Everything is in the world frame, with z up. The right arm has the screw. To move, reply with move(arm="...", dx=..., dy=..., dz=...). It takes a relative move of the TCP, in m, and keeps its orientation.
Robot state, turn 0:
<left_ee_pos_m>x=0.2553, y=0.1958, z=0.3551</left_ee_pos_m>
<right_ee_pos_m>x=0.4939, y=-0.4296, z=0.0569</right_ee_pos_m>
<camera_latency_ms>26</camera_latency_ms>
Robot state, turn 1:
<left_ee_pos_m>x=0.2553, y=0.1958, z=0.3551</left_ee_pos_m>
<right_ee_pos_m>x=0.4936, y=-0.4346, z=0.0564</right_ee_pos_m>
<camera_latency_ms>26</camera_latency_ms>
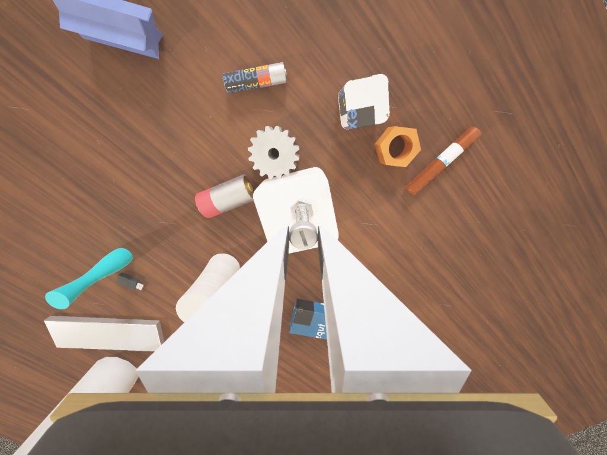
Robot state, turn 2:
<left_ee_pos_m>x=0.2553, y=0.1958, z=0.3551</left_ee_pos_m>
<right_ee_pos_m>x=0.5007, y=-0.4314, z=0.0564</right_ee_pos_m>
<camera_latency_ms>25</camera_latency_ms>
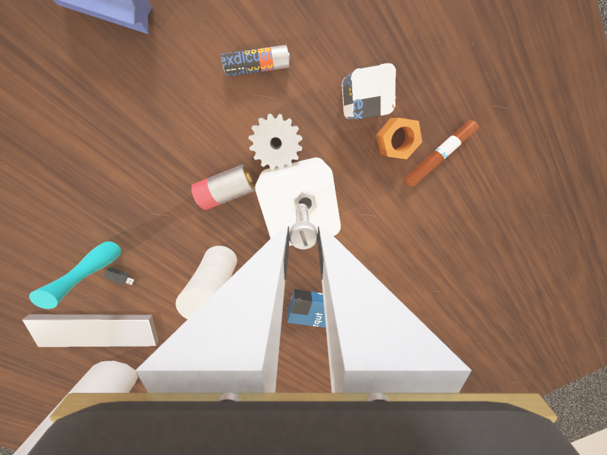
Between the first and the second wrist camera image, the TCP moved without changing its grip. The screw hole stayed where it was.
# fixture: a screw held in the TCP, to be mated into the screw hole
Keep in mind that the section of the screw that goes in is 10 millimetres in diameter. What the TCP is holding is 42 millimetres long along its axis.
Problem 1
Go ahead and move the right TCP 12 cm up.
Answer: move(arm="right", dx=0.0000, dy=0.0000, dz=0.1200)
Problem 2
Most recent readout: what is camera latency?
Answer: 25 ms
